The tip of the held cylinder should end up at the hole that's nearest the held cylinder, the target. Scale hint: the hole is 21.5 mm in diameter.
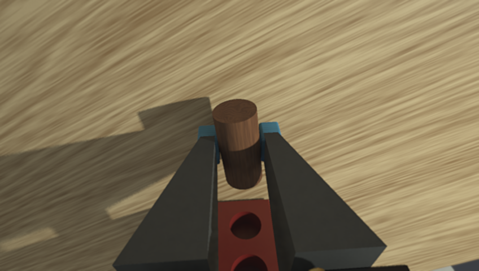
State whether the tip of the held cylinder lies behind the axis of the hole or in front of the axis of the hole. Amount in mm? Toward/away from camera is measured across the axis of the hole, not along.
Behind, 1.8 mm

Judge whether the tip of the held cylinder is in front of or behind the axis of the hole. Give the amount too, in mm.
Behind, 1.8 mm

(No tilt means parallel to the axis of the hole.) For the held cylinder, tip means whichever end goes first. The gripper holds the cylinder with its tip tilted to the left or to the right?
The tip is tilted to the right.

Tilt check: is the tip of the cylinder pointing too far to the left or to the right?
right
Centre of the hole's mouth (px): [245, 224]
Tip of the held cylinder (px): [244, 175]
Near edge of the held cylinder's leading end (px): [244, 189]
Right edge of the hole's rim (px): [261, 224]
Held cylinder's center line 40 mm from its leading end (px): [235, 117]
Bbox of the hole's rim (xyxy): [229, 211, 261, 239]
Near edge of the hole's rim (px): [245, 239]
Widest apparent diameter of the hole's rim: 32 px
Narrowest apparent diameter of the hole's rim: 28 px
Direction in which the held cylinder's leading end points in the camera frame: [0.11, 0.79, 0.61]
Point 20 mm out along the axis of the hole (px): [245, 206]
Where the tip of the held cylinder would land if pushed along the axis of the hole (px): [245, 222]
